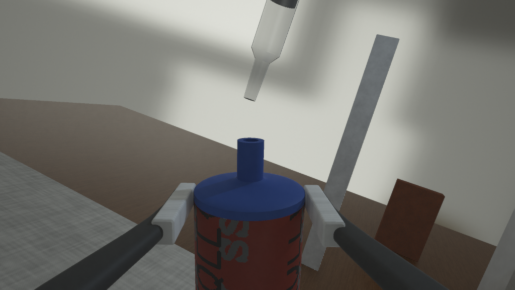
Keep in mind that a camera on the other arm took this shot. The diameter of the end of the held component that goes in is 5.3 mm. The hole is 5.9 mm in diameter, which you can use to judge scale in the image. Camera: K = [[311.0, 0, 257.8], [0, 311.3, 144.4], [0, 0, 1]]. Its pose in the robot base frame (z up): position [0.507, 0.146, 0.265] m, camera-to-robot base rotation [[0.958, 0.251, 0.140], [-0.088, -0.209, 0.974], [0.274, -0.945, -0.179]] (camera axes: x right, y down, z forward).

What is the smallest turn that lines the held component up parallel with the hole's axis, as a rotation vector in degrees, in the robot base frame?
[-3, -17, -1]
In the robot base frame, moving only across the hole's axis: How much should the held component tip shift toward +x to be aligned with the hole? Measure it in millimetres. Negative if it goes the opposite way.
+1.0
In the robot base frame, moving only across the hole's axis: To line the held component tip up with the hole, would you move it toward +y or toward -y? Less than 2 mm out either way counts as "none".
+y
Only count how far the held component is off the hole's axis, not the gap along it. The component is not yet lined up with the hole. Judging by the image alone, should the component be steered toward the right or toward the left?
Toward the right
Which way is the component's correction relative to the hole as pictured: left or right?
Right
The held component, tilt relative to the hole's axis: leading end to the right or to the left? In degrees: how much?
Left, 18°
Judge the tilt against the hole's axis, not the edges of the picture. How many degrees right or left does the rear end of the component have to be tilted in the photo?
18° left.
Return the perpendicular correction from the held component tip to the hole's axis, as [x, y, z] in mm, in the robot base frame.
[1.0, 3.9, 0.3]
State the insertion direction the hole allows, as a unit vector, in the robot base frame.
[0.25, 0.01, -0.97]
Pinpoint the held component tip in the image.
(249, 99)
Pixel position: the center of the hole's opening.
(250, 140)
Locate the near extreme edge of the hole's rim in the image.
(250, 141)
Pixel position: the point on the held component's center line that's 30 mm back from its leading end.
(279, 10)
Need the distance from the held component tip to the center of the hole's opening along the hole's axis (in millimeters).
15.1 mm
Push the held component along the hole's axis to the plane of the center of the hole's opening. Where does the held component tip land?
(248, 142)
